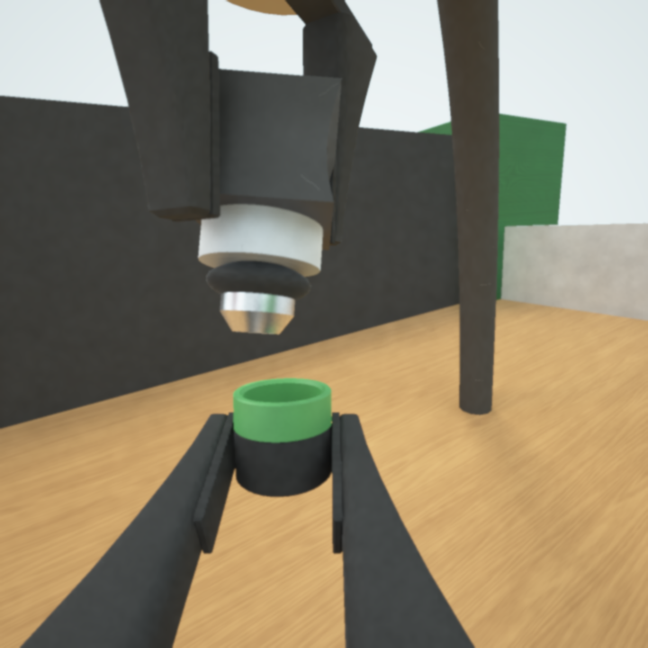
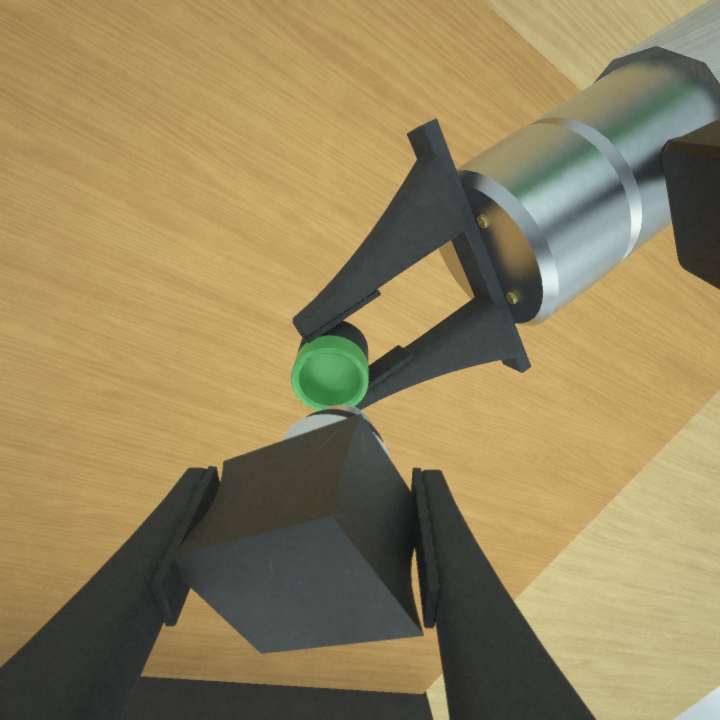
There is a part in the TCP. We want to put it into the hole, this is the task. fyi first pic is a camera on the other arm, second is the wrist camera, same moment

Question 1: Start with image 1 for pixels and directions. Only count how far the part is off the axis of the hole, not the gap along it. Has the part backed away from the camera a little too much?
No
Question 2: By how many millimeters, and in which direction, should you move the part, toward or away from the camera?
3.6 mm away from the camera
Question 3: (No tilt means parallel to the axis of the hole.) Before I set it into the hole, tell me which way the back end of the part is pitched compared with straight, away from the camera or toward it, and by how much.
Away from the camera by 7°
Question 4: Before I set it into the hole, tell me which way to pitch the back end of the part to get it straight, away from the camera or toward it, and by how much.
Toward the camera by 7°
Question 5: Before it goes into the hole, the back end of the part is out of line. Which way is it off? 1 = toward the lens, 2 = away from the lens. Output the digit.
2
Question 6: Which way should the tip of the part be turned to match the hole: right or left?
Right
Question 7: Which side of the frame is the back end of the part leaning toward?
Right
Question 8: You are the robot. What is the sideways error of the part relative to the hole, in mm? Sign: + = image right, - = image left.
-6.9 mm
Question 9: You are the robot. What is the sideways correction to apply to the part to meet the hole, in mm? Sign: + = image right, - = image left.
+6.9 mm
